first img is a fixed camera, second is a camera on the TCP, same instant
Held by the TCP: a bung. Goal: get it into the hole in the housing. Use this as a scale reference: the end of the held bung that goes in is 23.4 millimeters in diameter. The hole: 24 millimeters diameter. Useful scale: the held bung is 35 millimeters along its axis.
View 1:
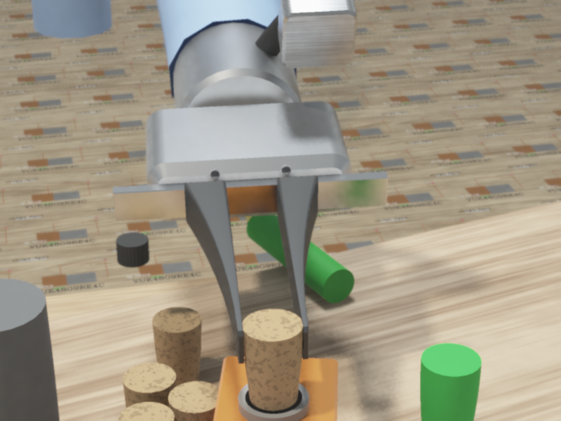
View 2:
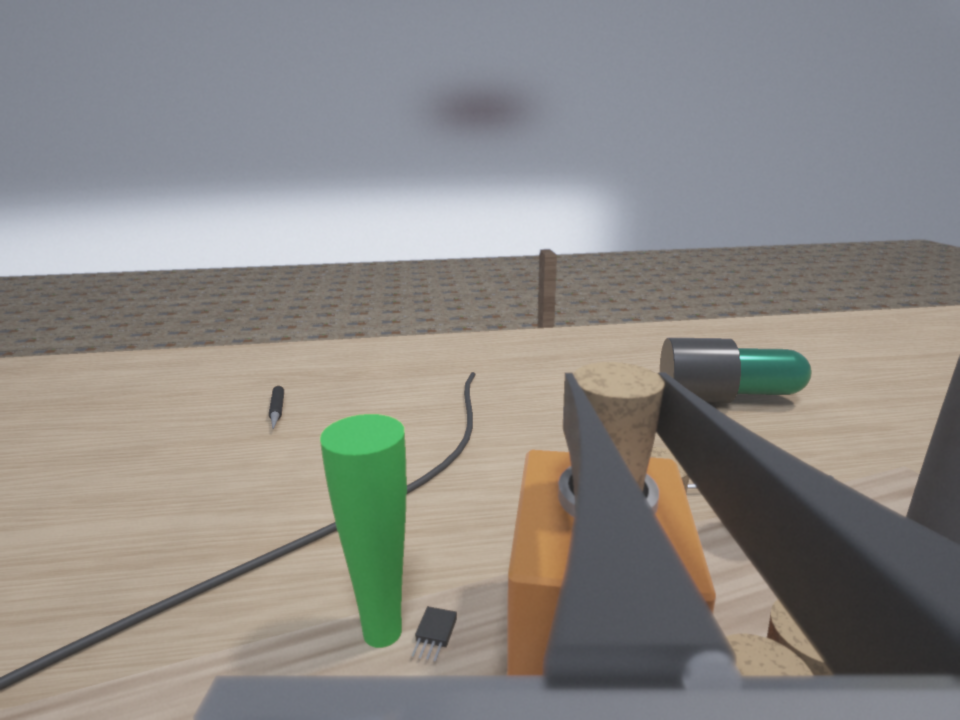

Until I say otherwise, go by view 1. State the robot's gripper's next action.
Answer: It's lined up and straight, so push it straight in.
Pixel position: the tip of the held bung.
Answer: (273, 396)
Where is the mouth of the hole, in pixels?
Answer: (273, 397)
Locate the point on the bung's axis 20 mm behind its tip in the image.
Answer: (272, 356)
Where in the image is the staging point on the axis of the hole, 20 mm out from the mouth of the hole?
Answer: (273, 356)
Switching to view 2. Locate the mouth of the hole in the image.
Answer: (608, 485)
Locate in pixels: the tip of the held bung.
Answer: (608, 485)
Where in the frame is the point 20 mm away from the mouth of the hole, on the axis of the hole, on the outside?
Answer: (612, 427)
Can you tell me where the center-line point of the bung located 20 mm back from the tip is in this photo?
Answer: (613, 426)
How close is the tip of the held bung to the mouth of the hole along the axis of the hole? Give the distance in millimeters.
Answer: 0.2 mm
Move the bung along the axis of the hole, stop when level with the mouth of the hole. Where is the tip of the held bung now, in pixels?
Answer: (608, 485)
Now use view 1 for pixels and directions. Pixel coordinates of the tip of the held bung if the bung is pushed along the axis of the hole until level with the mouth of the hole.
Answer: (273, 397)
